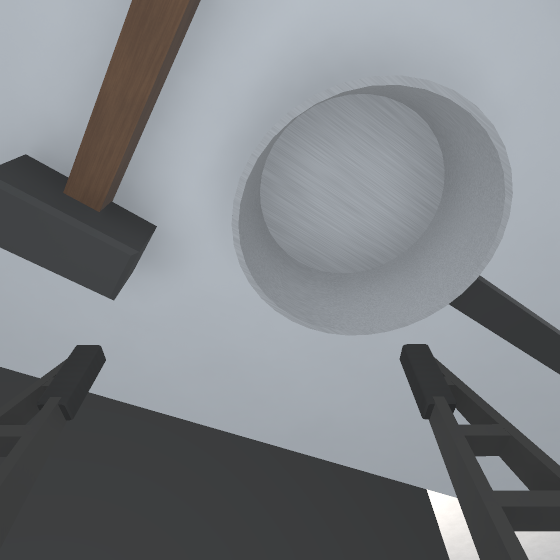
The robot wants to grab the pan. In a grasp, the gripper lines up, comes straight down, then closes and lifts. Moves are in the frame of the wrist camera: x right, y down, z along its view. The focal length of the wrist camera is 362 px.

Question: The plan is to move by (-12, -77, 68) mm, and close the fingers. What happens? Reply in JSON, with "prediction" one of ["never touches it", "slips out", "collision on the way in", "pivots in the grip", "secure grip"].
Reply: {"prediction": "pivots in the grip"}

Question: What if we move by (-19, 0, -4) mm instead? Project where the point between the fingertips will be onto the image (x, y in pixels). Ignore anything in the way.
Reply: (194, 354)

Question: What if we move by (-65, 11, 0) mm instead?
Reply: (69, 383)
